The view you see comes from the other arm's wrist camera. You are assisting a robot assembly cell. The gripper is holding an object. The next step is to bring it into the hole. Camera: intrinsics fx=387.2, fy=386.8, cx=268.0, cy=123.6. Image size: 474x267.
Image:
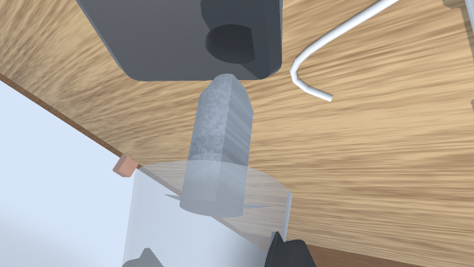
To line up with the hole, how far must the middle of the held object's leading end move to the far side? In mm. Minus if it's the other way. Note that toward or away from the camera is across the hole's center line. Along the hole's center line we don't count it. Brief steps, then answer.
Tip at (231, 83), hole at (234, 45)
Gap along the axis ≈ 9.0 mm
Pushed straight in, it lands at (234, 40)
Its miss has a component of 4.6 px to the near side
Scale that way ≈ 3.76 px/mm
Offset = 4.6 / 3.76 = 1.2 mm
Answer: 1.2

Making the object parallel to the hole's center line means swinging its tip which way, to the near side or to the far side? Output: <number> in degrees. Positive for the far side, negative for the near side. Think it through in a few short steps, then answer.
Tip at (231, 83)
20 mm back along its center line: (213, 204)
If it were straight, that would be at (220, 203)
The difference has a component of 2.0 px to the far side
At about 2.13 px/mm, that's 2.0 / 2.13 = 0.9 mm
Its back end leans asin(0.9 / 20) = 3° that way, so its tip points to the near side
Answer: 3

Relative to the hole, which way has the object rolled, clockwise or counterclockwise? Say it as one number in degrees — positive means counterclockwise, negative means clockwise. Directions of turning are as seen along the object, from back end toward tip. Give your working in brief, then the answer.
Across its tip, its midline runs from (219, 85) to (242, 81)
Matched to the hole, that would run from (217, 82) to (244, 83)
So it's rolled about 21° counterclockwise
Answer: 21

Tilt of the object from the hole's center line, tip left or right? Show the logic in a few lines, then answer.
Tip at (231, 83)
20 mm back along its center line: (213, 204)
If it were straight, that would be at (220, 203)
The difference has a component of 6.6 px left
At about 7.27 px/mm, that's 6.6 / 7.27 = 0.9 mm
Its back end leans asin(0.9 / 20) = 3° that way, so its tip points right
Answer: Right
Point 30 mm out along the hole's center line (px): (220, 213)
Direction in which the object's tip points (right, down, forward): [0.08, -0.89, 0.44]
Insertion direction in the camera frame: [0.03, -0.88, 0.48]
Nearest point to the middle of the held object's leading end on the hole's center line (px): (231, 87)
